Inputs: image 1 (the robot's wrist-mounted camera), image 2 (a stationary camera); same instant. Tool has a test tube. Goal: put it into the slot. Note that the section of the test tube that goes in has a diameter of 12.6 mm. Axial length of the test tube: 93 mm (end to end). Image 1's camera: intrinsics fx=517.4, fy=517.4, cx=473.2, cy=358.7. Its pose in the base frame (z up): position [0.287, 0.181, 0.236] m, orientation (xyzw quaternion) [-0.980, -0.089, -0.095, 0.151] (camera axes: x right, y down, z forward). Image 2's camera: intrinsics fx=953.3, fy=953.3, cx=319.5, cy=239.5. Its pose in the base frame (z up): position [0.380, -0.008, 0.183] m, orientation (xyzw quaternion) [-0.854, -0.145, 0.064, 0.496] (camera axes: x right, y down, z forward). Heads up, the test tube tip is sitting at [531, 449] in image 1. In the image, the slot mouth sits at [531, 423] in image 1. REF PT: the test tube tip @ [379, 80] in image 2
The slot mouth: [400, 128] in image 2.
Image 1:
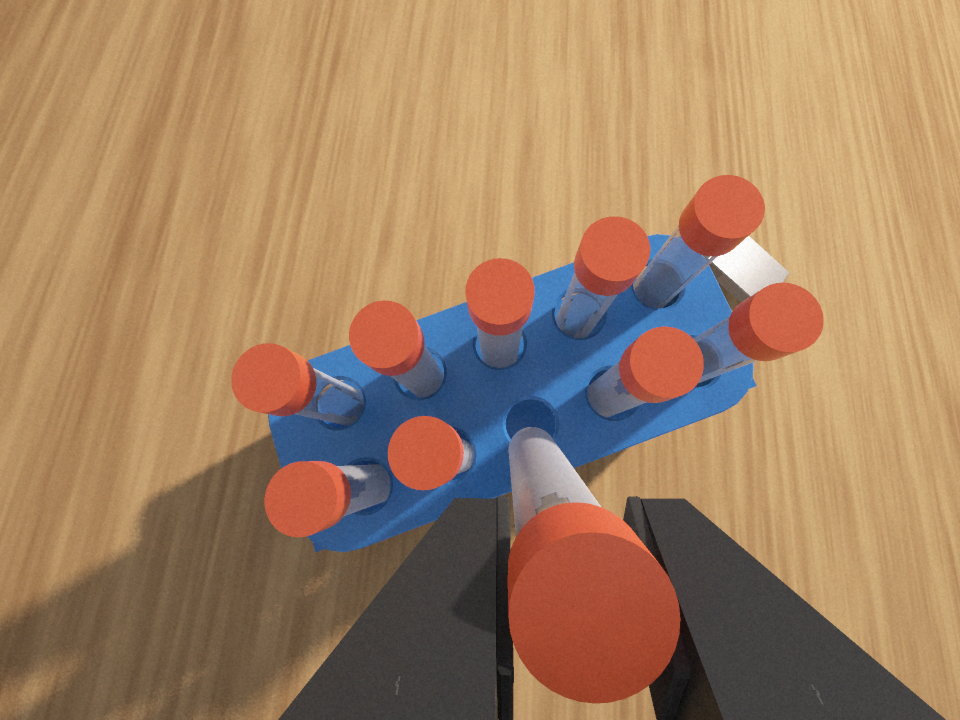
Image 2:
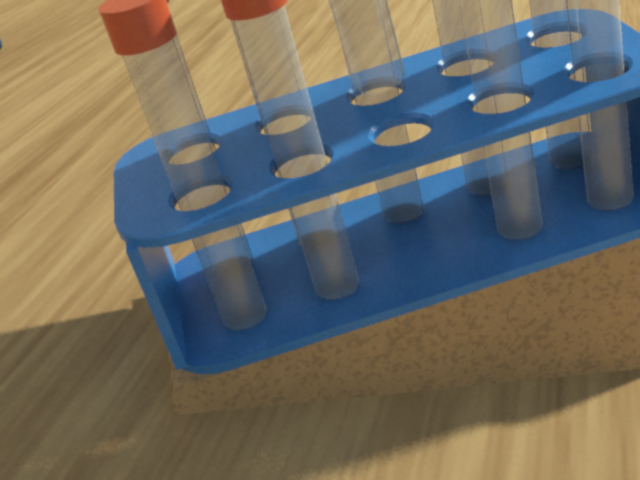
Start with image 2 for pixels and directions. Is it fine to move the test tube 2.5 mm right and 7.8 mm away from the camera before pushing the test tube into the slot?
No. Swing the test tube's rear end 2 degrees right and 10 degrees away from the camera, pivoting on its tip. Then make that move, and push it straight in.

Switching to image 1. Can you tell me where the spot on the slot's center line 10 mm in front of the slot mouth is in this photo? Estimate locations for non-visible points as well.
[533, 421]

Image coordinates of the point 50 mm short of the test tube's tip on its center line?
[549, 496]

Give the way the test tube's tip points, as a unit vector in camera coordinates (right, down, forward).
[0.05, 0.02, 1.00]

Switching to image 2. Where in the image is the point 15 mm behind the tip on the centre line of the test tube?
[365, 27]

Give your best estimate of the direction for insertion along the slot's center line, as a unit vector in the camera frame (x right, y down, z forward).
[0.24, 0.81, 0.53]

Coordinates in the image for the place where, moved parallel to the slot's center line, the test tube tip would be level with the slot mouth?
[394, 144]

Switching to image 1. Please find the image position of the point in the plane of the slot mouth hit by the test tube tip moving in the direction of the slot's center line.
[528, 450]

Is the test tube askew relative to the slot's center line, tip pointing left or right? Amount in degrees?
0 degrees

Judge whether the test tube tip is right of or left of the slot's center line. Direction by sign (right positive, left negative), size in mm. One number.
-1.0

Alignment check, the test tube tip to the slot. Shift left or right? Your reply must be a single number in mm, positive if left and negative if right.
-1.0
